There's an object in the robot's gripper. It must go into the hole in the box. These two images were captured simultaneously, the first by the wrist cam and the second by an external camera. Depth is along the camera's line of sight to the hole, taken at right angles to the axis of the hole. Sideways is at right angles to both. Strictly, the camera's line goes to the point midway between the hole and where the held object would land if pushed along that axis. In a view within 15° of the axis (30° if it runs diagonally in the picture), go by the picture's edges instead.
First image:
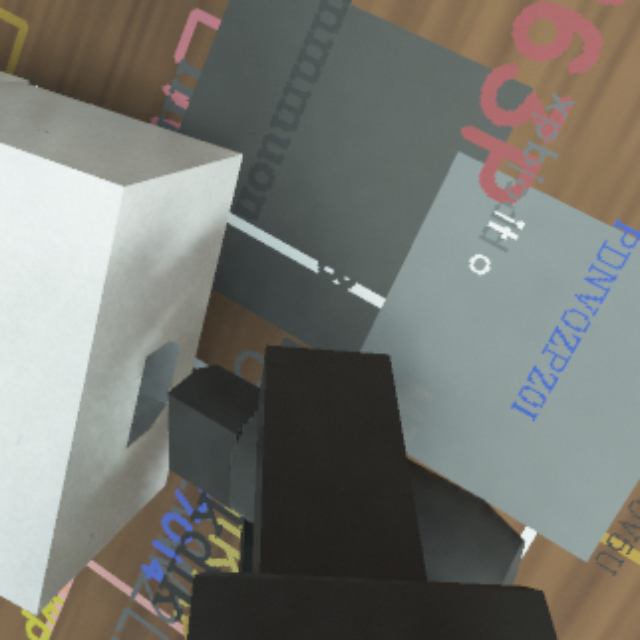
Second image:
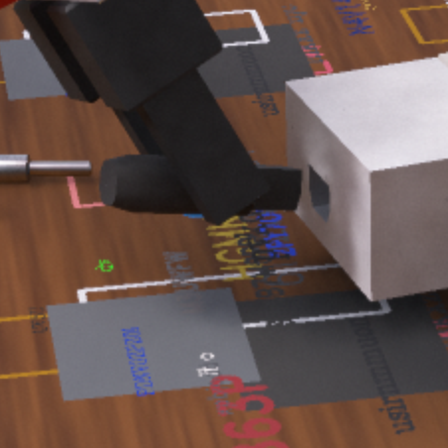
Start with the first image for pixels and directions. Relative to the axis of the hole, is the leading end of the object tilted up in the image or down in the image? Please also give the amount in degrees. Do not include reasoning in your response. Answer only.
5.9° up
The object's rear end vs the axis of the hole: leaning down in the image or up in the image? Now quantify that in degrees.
5.9° down
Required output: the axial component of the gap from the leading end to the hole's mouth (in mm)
8.2
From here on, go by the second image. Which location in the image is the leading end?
(290, 188)
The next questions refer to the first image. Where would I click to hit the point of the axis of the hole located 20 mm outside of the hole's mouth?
(272, 439)
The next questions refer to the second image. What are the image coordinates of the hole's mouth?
(319, 195)
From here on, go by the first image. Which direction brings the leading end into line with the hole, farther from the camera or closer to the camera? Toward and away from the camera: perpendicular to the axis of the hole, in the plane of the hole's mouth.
farther
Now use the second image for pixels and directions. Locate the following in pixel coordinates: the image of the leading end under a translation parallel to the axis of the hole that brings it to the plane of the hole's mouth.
(321, 183)
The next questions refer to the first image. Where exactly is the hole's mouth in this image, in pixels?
(155, 388)
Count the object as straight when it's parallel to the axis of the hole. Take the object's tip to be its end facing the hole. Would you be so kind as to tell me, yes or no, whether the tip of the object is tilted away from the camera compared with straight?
Yes
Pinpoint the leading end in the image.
(192, 410)
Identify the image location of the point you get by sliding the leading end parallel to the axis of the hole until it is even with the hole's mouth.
(143, 388)
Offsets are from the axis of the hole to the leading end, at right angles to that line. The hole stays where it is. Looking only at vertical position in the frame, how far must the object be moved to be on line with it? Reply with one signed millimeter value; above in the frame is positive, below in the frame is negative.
+0.7 mm
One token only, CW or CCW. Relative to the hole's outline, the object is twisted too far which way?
CCW
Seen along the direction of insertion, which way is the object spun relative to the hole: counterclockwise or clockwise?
It's spun counterclockwise.
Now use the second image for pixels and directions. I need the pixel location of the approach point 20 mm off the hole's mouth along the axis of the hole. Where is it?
(243, 208)
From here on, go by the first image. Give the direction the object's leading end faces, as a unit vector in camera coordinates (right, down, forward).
[-0.83, -0.30, 0.47]
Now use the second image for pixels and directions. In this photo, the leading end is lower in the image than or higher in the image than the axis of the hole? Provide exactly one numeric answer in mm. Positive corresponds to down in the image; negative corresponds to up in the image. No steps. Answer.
-2.9
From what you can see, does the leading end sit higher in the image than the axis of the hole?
yes
